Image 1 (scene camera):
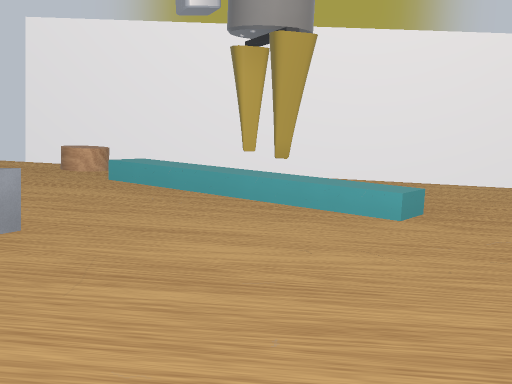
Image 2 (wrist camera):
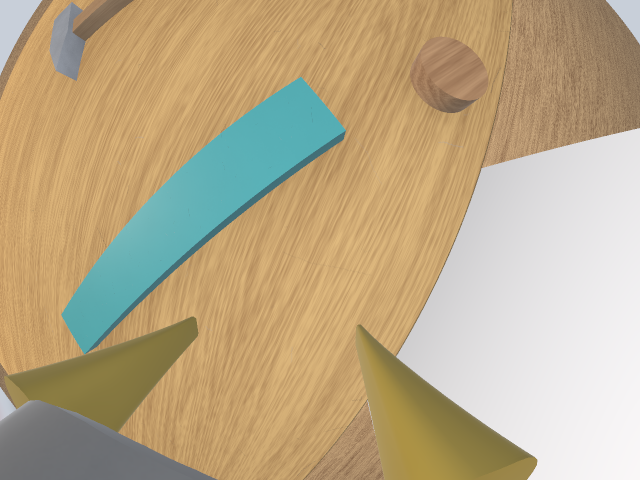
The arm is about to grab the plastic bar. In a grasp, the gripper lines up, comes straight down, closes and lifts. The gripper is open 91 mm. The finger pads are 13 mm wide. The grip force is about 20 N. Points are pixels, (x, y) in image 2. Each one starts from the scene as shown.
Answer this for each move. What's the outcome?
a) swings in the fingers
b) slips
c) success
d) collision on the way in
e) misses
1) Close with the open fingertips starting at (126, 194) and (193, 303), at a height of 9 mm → c
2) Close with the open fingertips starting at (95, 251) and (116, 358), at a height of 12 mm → a
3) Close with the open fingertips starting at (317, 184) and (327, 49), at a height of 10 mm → b
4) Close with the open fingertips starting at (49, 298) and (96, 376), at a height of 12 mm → e
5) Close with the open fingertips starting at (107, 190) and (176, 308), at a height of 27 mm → e
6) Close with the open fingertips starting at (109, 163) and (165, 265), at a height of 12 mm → d
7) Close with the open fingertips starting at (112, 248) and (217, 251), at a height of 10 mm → d
